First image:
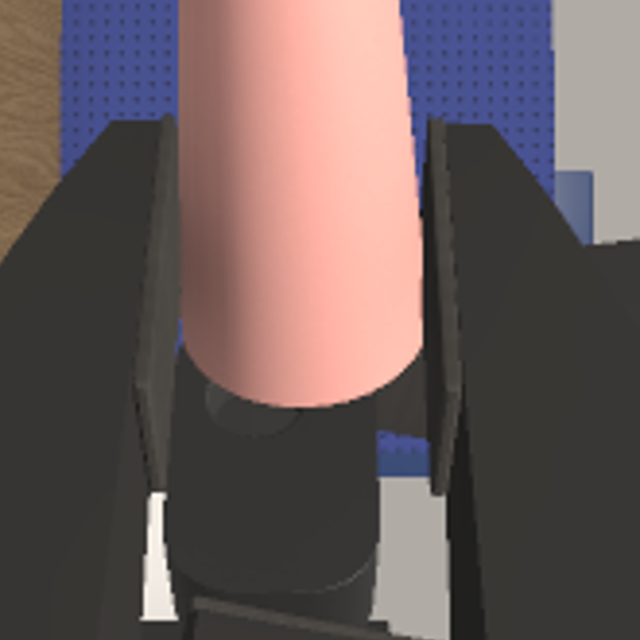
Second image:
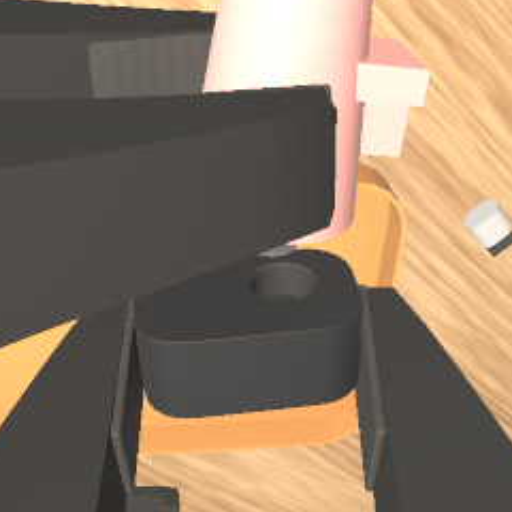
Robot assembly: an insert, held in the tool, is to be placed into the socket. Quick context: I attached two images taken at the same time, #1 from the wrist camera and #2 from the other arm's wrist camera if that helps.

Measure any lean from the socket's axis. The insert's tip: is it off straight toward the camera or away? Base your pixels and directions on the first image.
Toward, by 9°.
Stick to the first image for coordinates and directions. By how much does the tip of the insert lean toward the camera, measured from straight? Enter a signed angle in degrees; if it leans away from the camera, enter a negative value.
9°
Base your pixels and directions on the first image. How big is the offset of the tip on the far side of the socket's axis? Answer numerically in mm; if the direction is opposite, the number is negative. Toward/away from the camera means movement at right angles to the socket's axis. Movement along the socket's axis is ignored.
-3.7
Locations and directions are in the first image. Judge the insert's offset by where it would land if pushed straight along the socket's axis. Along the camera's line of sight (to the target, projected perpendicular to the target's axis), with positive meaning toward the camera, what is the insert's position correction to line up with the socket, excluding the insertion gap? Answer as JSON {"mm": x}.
{"mm": -3.7}
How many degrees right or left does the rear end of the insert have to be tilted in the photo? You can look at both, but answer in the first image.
2° right.
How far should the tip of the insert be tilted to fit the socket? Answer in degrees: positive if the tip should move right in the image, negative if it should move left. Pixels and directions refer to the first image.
-2°
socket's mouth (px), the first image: (255, 396)
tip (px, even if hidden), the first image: (307, 360)
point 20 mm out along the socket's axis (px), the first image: (250, 286)
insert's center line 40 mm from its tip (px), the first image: (289, 42)
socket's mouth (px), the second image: (282, 281)
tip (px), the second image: (264, 240)
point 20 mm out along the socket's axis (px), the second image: (281, 174)
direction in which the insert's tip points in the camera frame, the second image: [-0.11, 0.86, 0.49]
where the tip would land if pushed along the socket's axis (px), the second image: (266, 303)
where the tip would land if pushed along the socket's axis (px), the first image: (306, 423)
